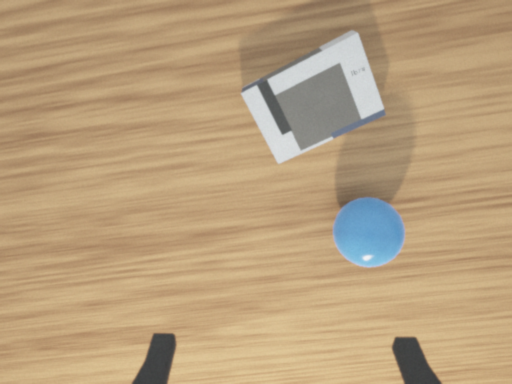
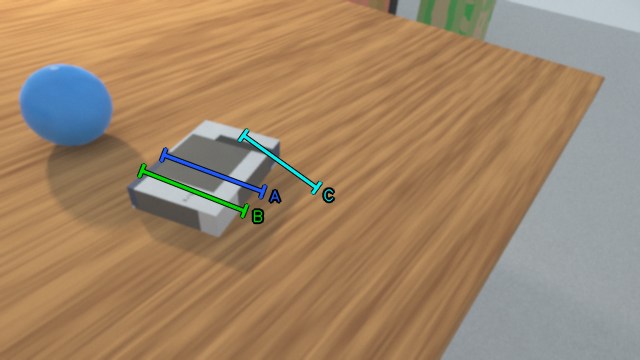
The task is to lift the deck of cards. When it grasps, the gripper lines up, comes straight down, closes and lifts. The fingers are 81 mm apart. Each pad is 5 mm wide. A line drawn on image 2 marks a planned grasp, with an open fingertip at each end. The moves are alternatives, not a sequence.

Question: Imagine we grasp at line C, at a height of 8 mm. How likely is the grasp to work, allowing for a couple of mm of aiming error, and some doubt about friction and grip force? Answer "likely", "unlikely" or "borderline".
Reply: unlikely

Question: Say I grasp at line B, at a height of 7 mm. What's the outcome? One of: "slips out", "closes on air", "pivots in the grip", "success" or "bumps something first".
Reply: success
